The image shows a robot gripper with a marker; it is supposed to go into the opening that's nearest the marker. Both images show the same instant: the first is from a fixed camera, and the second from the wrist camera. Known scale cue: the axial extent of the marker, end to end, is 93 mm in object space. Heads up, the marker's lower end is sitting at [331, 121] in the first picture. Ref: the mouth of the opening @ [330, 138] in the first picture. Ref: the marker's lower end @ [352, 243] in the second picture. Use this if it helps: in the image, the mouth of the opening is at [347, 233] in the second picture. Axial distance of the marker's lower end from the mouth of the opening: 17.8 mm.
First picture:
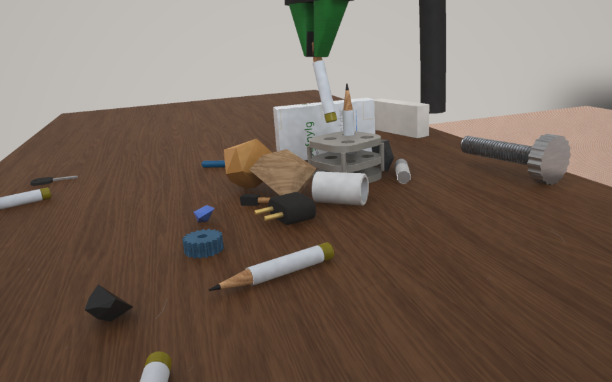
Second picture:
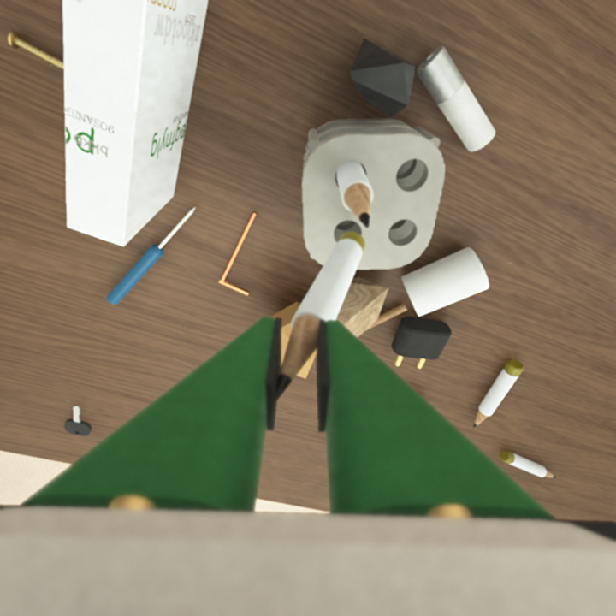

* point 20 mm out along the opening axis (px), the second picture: [351, 252]
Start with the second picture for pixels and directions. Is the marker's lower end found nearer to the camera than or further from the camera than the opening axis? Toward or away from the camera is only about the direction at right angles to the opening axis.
nearer
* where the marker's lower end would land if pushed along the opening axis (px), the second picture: [348, 227]
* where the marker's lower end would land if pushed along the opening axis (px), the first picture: [332, 138]
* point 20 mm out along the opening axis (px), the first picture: [329, 120]
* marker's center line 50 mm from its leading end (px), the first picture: [321, 75]
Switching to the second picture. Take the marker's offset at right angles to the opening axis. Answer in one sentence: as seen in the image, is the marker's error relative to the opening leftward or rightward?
Its error is rightward.
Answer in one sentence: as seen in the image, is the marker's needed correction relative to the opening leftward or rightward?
Its needed correction is leftward.
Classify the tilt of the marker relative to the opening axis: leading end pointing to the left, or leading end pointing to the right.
right
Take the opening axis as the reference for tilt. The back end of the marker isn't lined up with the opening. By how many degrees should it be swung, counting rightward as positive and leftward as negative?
+16°
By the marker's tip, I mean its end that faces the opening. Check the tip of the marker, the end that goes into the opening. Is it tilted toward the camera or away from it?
Away from it
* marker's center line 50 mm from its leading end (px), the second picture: [322, 302]
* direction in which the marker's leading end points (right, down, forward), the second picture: [0.30, -0.56, 0.77]
